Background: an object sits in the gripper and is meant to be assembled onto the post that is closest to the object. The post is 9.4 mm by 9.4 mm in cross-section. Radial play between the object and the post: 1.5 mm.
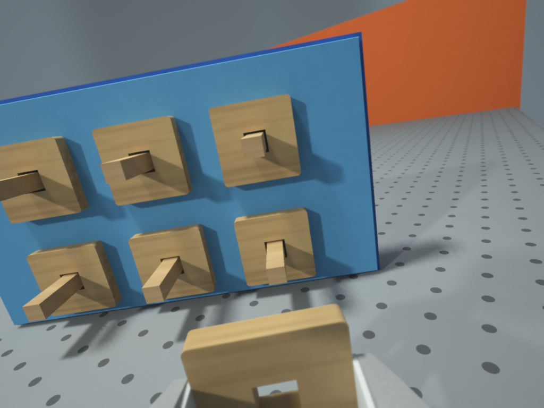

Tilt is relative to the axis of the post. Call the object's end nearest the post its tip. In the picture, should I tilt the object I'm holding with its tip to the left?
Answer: No
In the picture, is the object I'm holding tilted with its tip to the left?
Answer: Yes
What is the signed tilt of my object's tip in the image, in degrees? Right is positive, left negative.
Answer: -3°
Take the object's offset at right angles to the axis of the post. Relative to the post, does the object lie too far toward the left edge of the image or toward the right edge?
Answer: It lies too far toward the left edge.
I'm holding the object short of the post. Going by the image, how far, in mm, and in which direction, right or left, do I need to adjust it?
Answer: 1.2 mm, right
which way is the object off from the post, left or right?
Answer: left
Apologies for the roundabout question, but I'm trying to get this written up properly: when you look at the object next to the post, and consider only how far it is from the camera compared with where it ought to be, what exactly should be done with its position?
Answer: Move it farther from the camera
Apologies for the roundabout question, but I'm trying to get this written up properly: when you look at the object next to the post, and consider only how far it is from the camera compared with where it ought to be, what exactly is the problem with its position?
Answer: It's too close to the camera
